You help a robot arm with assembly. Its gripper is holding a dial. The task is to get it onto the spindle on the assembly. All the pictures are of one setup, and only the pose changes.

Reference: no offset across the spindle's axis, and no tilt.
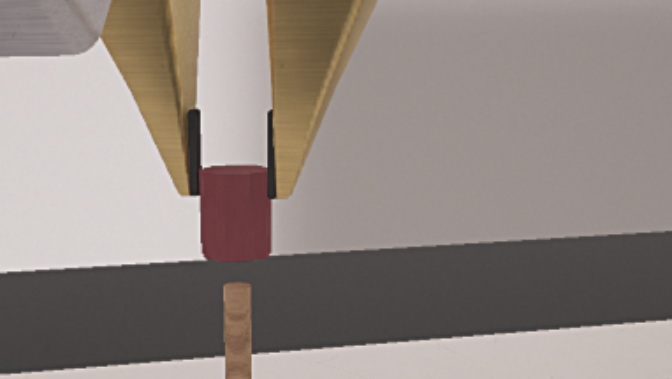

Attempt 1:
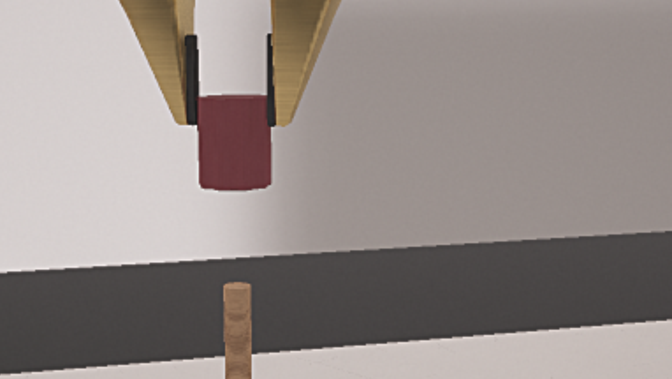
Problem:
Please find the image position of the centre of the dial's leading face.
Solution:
(235, 185)

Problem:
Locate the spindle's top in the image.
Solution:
(237, 285)

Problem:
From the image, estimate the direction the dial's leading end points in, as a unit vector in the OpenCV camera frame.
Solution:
[0.01, 0.95, 0.31]

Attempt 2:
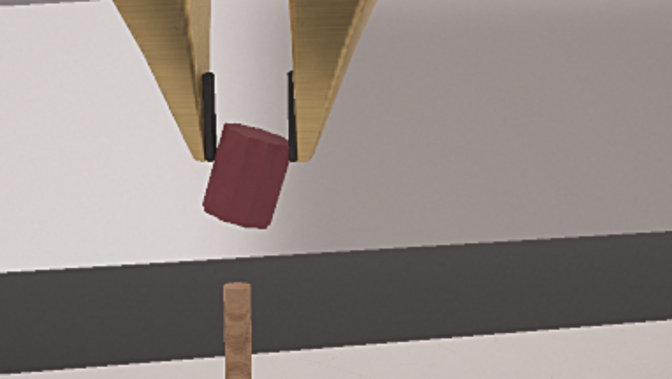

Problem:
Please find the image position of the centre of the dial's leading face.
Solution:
(235, 216)

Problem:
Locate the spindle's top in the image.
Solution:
(237, 285)

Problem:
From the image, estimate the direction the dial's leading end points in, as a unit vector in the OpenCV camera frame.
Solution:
[-0.27, 0.89, 0.36]

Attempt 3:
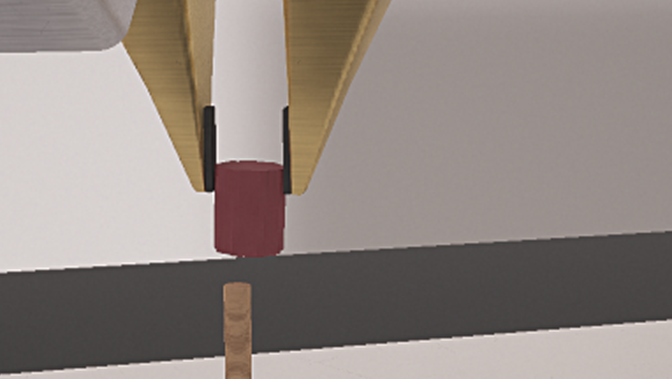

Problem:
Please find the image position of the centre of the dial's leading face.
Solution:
(248, 249)

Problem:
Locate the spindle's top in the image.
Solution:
(237, 285)

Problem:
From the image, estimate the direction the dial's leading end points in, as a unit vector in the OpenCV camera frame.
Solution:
[-0.03, 0.95, 0.32]

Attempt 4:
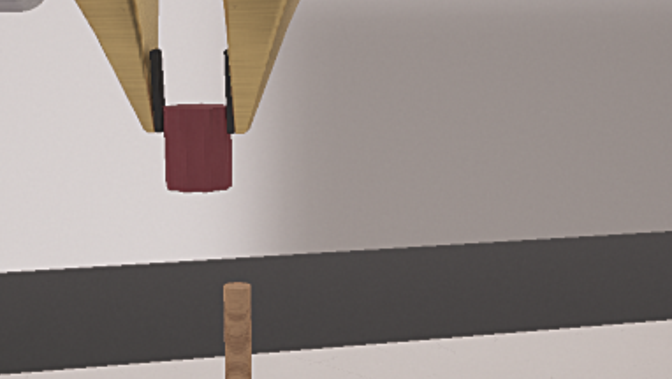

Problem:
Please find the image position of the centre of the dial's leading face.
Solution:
(199, 187)

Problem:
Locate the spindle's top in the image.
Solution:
(237, 285)

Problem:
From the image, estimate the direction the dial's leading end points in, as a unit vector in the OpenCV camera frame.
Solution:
[0.01, 0.95, 0.31]
